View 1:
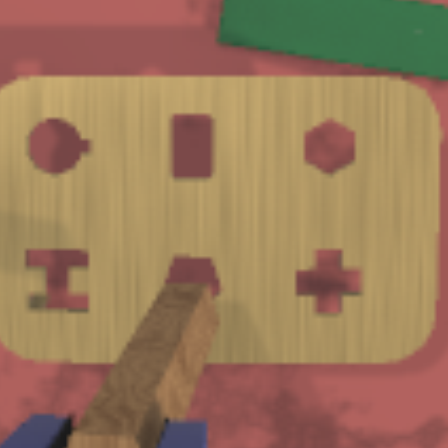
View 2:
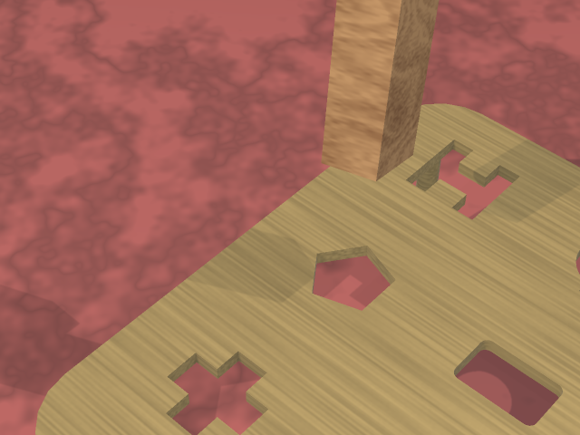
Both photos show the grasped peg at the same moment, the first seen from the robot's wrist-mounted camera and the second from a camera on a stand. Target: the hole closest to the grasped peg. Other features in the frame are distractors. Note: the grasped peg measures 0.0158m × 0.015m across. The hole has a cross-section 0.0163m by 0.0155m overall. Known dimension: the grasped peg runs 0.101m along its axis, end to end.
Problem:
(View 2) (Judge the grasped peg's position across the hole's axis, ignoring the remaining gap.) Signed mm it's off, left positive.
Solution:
-0.8 mm
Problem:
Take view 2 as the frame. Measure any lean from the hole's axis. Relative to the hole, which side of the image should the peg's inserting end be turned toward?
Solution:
Right
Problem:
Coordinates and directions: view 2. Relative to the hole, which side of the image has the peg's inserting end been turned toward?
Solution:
Left
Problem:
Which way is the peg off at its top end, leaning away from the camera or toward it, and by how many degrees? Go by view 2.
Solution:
Away from the camera, 4°
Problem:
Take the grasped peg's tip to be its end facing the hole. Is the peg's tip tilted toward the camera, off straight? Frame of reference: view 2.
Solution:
Yes.
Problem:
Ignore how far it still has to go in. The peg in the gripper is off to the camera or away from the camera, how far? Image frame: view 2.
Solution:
To the camera, 0.6 mm.
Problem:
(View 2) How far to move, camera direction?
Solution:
0.6 mm away from the camera.
